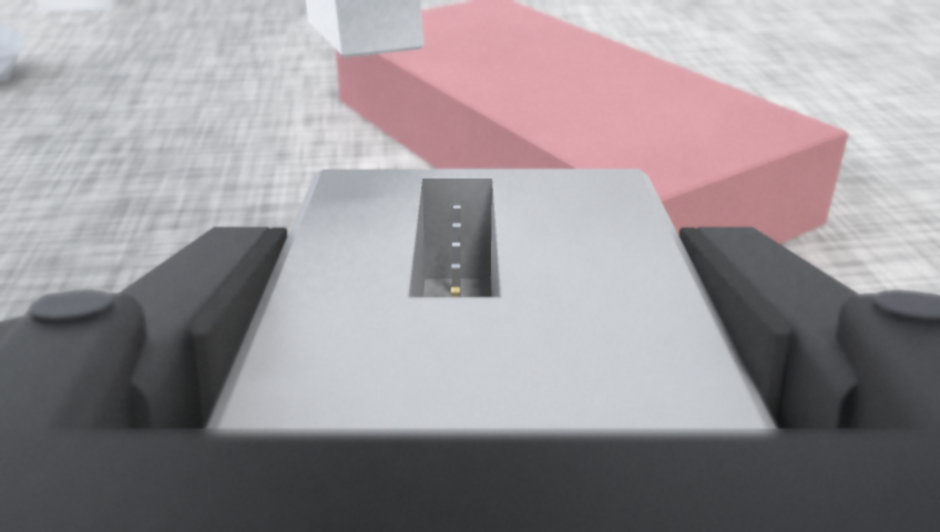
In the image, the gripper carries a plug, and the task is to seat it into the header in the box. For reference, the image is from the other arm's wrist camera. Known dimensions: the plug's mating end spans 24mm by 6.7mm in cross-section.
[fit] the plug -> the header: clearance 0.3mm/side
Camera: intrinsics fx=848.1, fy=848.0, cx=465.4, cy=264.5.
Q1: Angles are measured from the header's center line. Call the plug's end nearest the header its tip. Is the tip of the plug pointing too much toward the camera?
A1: Yes
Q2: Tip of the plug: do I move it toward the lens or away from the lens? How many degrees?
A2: Away from the lens, 4.9°
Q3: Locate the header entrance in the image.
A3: (456, 229)
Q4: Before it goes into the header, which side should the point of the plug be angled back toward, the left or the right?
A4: It should be angled back toward the left.
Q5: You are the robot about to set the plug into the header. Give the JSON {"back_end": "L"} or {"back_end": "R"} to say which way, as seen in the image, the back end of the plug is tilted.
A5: {"back_end": "L"}
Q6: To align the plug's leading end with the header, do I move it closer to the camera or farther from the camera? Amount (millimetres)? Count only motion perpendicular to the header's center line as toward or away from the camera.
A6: Closer, 10.3 mm
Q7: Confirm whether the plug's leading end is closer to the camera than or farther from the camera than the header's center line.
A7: Farther
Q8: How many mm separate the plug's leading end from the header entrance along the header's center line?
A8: 15.3 mm
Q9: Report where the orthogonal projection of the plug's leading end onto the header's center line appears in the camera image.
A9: (455, 62)
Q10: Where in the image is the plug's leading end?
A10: (359, 35)
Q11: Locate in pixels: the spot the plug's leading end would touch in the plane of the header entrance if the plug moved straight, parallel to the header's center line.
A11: (368, 188)
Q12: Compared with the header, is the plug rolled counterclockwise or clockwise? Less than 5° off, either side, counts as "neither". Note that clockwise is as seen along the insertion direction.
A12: Counterclockwise
